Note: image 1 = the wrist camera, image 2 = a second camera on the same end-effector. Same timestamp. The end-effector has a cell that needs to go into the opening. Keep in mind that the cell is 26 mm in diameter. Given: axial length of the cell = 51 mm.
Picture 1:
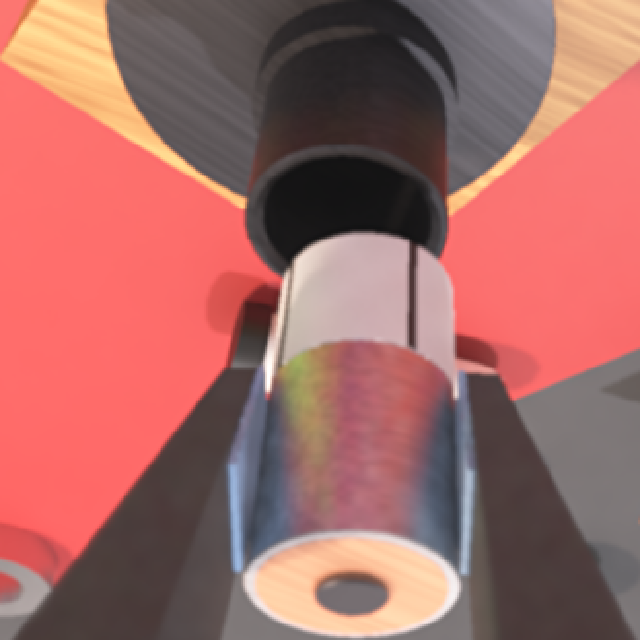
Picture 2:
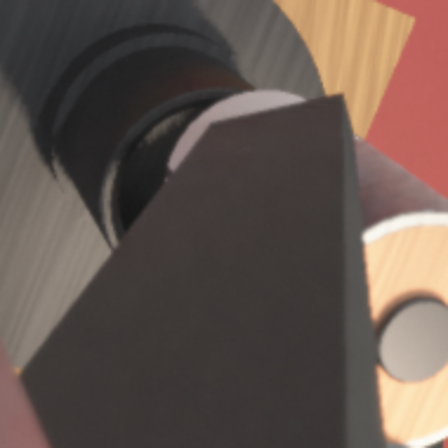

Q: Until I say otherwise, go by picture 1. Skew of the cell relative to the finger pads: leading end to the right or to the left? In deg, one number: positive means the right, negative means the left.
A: 0
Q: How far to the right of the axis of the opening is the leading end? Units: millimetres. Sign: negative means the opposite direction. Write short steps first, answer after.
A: Leading end at (368, 294), opening at (346, 229)
Gap along the axis ≈ 9.6 mm
Pushed straight in, it lands at (370, 252)
Its miss has a component of 25.4 px to the right
Scale that way ≈ 6.37 px/mm
Offset = 25.4 / 6.37 = 4.0 mm
Final answer: 4.0
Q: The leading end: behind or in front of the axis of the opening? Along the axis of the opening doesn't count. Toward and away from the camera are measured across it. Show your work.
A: Picture 1: leading end at (368, 294), opening at (346, 229)
Picture 2: leading end at (258, 183), opening at (214, 198)
Let g be the gap along the axis, d the offset away from picture 1's camera, and s the offset to the right in picture 1
s ≈ 4.0 mm
In picture 1 it looks 9.7 mm out along the axis: 0.67 g + 0.74 d - 0.01 s = 9.7
In picture 2 it looks 5.7 mm across the axis (right is positive): 0.91 d + 0.42 s = 5.7
Solving: g = 9.7 mm, d = 4.4 mm
Final answer: behind
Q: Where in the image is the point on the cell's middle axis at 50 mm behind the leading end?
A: (352, 590)
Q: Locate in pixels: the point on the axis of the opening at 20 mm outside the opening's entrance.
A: (339, 323)
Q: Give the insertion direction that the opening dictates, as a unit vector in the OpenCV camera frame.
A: [0.00, -0.74, 0.67]
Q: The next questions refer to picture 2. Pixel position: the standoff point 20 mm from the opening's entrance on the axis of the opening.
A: (258, 247)
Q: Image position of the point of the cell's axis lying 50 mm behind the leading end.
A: (414, 337)
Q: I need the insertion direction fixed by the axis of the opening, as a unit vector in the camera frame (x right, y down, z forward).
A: [-0.41, -0.28, 0.87]
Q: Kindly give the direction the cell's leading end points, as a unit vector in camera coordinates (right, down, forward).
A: [-0.41, -0.28, 0.87]
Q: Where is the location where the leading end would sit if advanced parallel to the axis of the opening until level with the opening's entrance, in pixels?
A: (237, 162)
